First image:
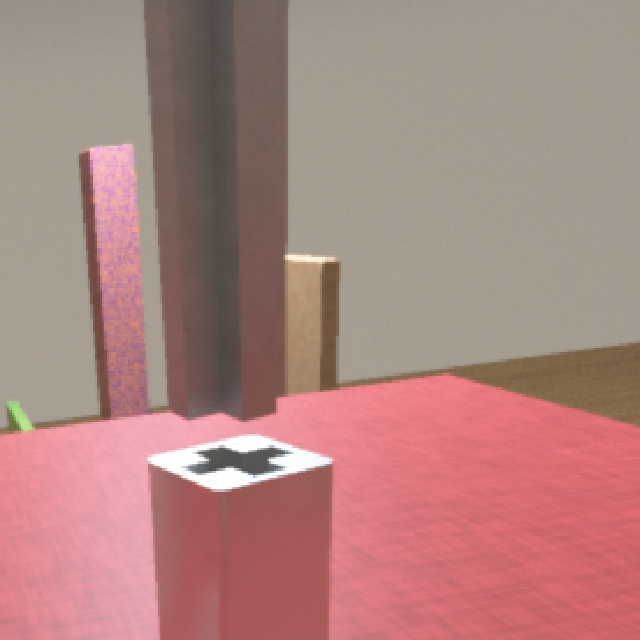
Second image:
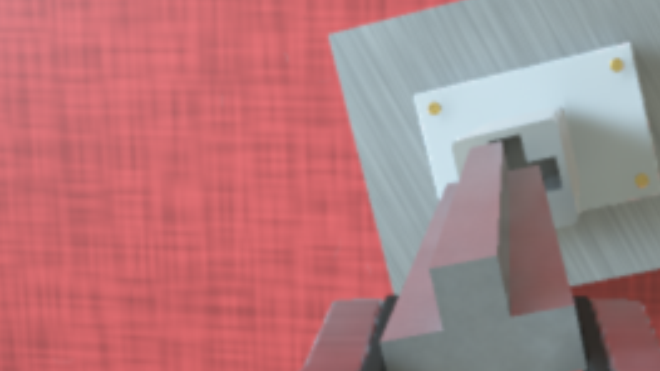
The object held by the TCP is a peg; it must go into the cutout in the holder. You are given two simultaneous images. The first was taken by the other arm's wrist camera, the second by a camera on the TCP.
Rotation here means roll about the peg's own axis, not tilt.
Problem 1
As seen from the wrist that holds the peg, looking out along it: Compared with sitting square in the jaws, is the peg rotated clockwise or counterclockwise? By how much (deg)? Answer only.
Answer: counterclockwise, 12 degrees
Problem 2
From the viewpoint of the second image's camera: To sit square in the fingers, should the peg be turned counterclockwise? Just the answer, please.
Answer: no
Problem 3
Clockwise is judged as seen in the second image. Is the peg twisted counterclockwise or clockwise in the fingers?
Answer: counterclockwise
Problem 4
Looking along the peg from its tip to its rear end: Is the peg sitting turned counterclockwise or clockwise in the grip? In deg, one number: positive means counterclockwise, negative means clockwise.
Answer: -12
